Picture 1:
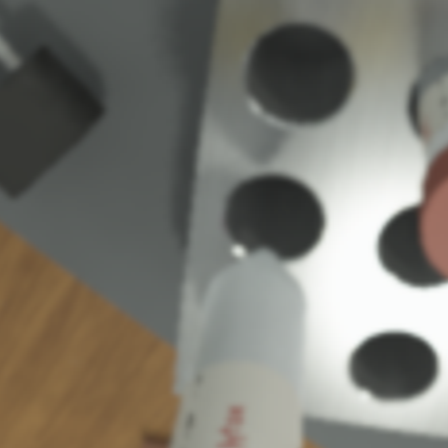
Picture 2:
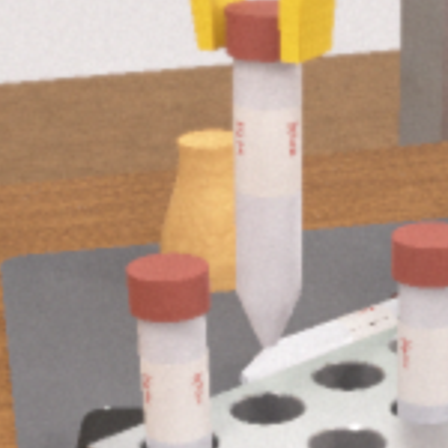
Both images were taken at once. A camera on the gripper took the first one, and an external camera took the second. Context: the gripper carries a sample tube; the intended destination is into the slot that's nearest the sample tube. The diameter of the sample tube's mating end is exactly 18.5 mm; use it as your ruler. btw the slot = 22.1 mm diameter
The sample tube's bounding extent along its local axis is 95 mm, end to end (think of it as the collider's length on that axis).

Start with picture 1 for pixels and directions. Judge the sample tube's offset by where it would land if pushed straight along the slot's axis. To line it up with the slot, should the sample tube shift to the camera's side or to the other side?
the other side
